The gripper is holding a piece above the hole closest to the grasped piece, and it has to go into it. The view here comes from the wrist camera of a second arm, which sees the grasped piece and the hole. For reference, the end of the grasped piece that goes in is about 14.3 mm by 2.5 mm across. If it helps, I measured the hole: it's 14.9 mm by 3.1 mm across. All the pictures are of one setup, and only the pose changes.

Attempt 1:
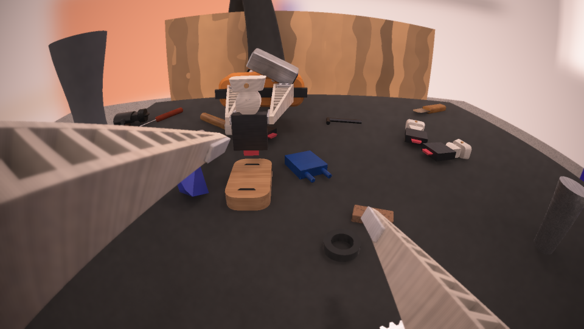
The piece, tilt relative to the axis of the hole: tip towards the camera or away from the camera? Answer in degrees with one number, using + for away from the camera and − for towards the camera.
0
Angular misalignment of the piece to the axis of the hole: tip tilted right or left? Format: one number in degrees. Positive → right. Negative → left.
0
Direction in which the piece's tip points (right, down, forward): [-0.02, 0.88, 0.47]

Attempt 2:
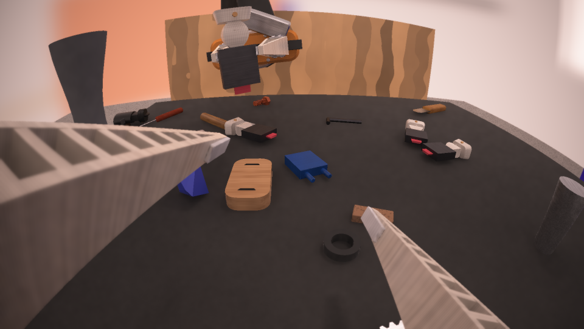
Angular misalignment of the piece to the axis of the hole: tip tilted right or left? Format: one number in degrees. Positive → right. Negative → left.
6
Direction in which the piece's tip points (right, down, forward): [0.09, 0.88, 0.47]

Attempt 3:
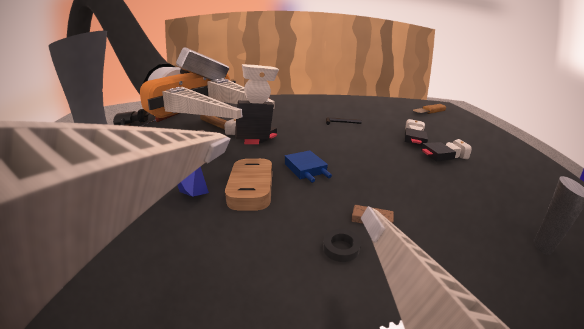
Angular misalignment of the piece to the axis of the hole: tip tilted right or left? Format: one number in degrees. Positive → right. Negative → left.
-8
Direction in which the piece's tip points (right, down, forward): [-0.16, 0.88, 0.45]

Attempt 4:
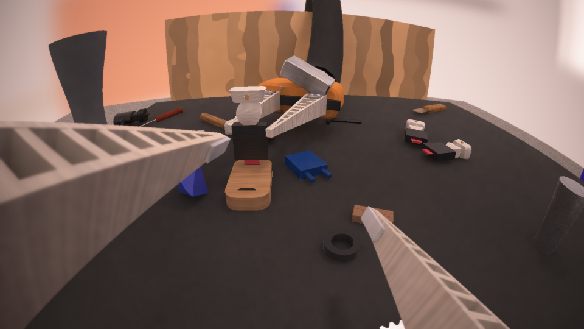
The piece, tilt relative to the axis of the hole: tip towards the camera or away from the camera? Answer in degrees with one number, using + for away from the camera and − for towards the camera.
0
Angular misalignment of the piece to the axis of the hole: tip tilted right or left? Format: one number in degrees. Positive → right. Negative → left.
0
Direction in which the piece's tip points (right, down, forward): [-0.02, 0.88, 0.47]
